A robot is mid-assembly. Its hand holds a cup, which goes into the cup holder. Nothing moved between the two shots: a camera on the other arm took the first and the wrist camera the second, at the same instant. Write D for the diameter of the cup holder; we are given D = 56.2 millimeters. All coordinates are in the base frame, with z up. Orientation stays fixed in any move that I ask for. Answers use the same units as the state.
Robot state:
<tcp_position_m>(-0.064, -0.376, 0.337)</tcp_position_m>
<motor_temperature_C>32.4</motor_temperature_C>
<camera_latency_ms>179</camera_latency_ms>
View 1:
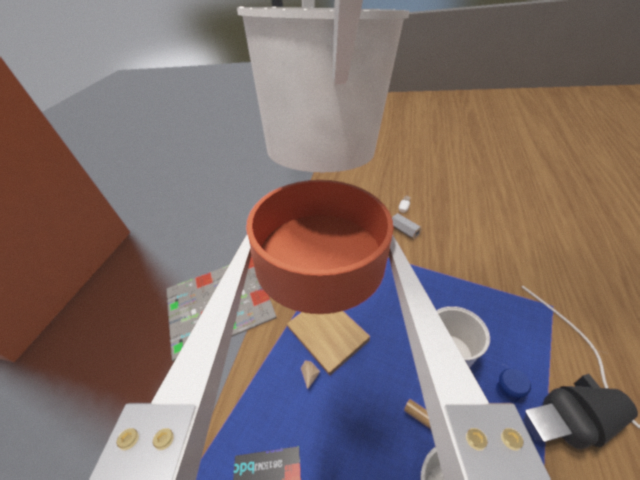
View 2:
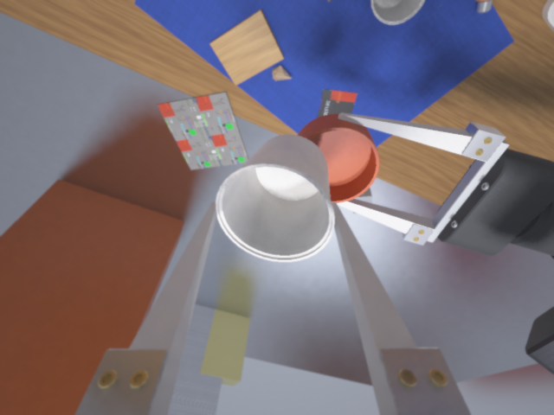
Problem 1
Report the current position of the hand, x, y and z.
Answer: (-0.064, -0.376, 0.337)
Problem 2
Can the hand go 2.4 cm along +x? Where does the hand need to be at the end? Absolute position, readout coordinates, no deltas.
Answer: (-0.040, -0.376, 0.337)
